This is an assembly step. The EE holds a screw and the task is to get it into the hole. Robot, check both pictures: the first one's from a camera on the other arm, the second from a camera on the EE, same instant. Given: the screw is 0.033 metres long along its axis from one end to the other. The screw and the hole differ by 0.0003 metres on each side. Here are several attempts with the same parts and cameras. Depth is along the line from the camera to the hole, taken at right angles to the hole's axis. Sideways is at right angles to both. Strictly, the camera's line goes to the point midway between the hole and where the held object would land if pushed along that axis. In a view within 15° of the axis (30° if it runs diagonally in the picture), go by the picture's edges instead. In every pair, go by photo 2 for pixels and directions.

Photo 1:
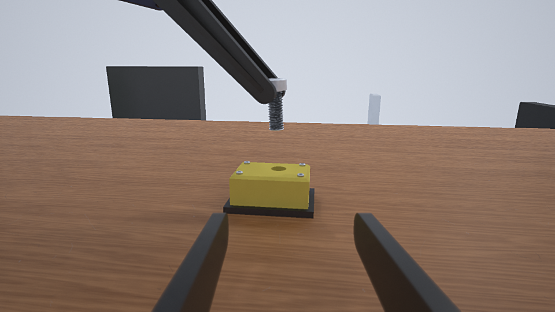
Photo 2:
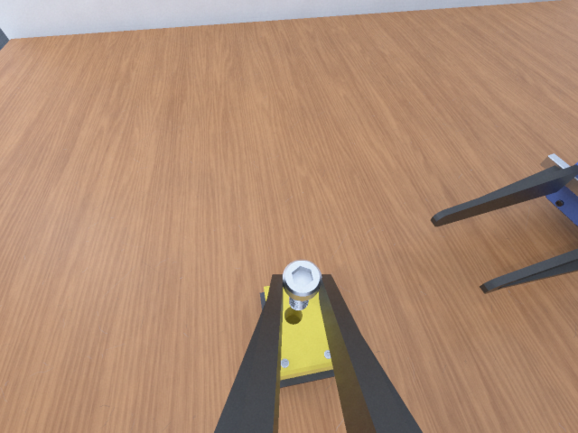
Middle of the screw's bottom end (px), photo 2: (298, 300)

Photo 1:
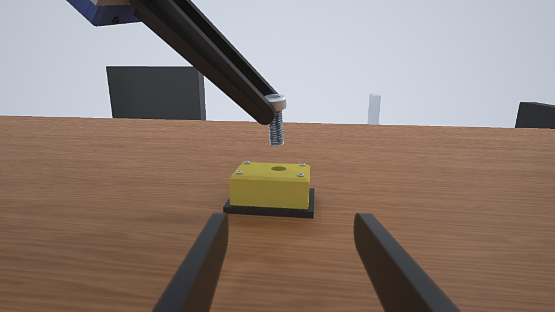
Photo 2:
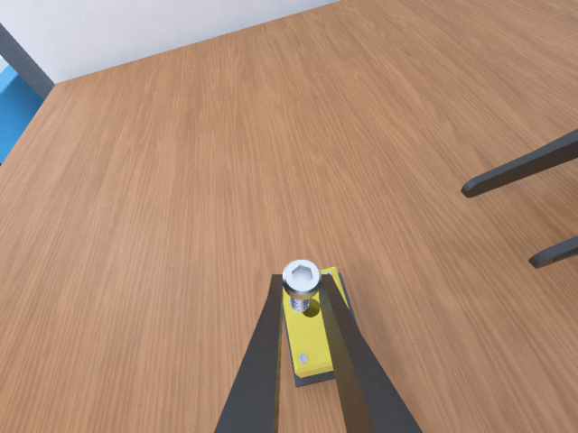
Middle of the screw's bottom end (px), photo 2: (299, 302)

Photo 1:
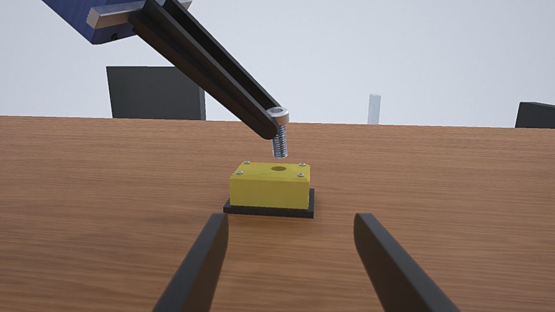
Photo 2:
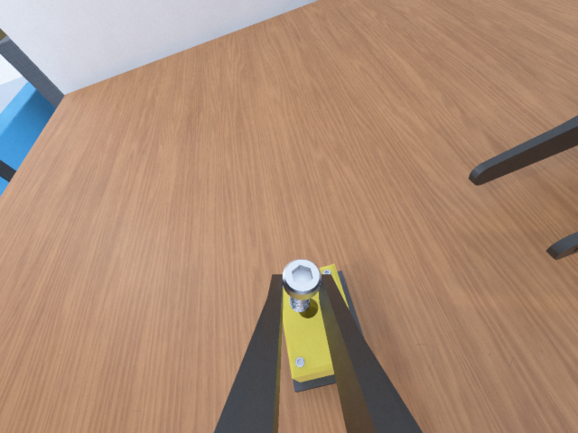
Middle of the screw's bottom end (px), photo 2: (299, 302)

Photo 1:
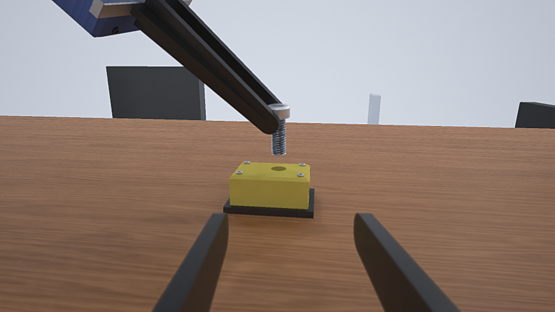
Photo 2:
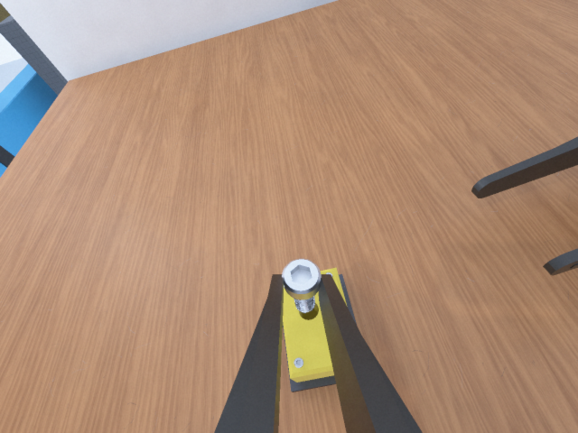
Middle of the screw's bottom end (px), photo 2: (305, 303)

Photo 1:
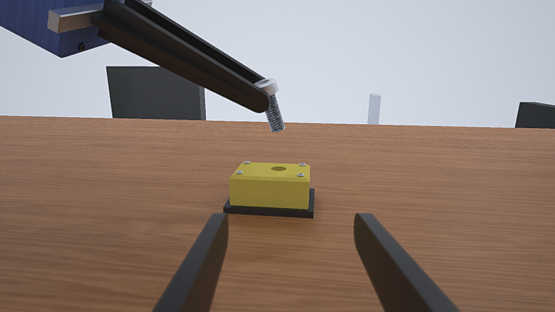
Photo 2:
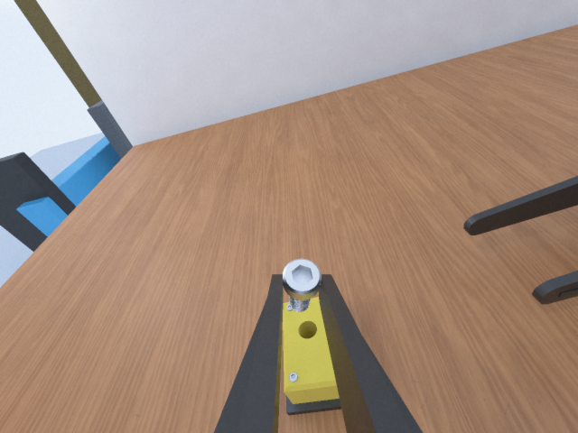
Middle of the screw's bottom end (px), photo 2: (299, 302)

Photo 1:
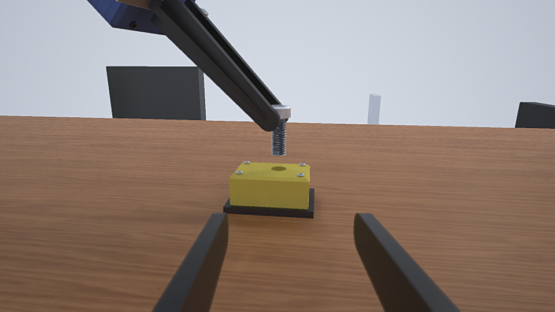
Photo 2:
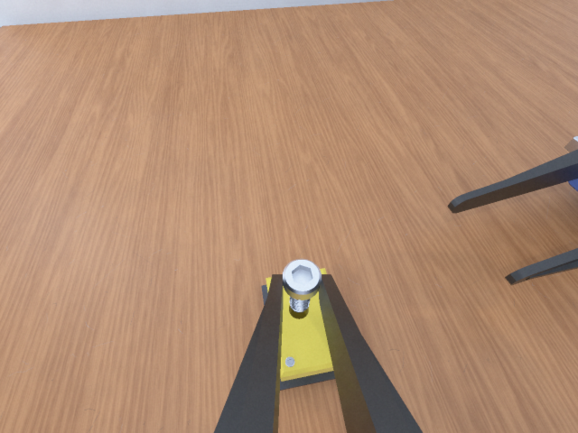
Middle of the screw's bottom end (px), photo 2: (299, 302)
